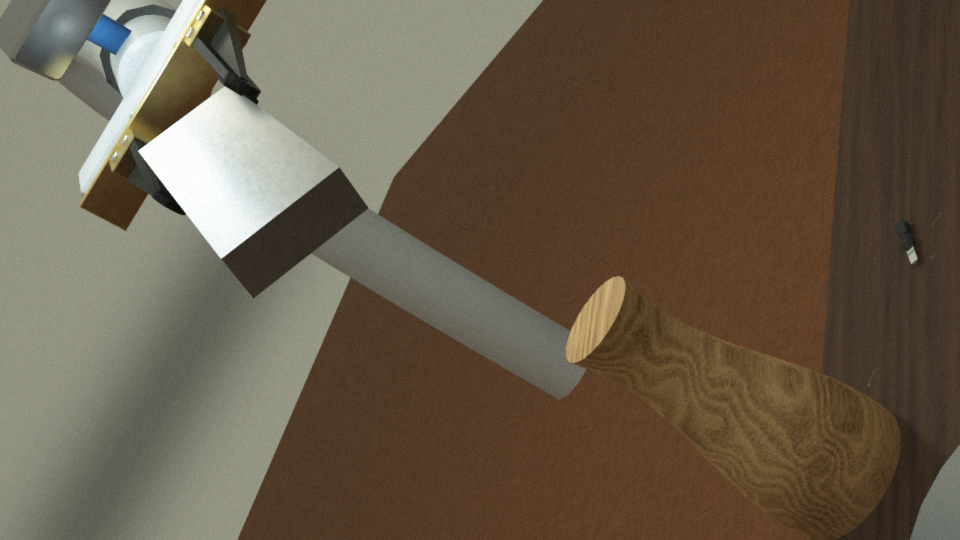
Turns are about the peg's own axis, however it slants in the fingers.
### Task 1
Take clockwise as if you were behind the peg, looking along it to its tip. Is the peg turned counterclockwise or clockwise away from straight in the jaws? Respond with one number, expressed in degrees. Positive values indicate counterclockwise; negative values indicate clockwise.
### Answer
22
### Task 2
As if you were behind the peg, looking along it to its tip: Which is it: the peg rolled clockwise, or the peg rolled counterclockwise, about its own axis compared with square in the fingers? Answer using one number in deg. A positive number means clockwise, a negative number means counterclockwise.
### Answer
-22
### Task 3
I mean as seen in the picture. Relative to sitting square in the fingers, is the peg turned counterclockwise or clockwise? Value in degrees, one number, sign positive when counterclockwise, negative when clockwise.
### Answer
-22
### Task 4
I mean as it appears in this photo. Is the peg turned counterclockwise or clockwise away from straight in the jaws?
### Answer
Clockwise
